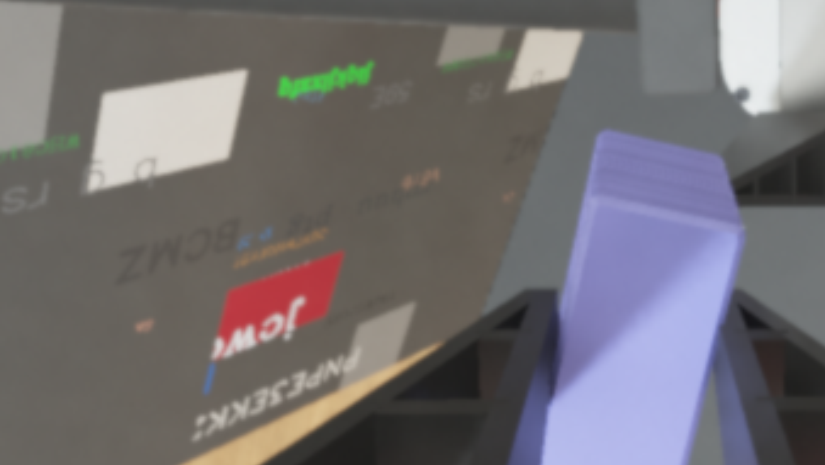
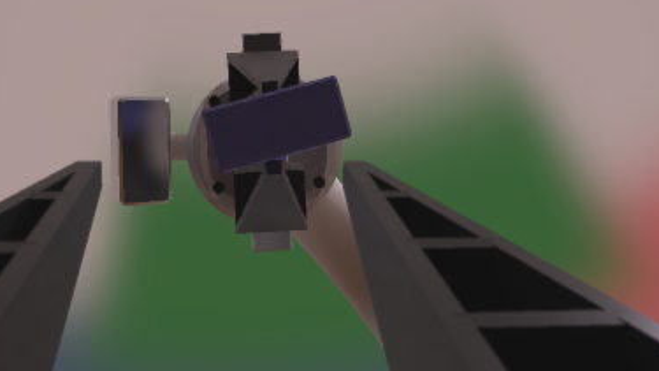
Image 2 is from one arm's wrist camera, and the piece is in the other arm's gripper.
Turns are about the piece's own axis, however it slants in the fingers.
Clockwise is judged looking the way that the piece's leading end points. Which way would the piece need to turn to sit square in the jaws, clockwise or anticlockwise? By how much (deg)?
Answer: 12 deg anticlockwise
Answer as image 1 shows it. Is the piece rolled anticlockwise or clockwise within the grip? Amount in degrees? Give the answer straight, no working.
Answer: 12 deg clockwise
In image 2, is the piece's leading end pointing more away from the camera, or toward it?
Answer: toward
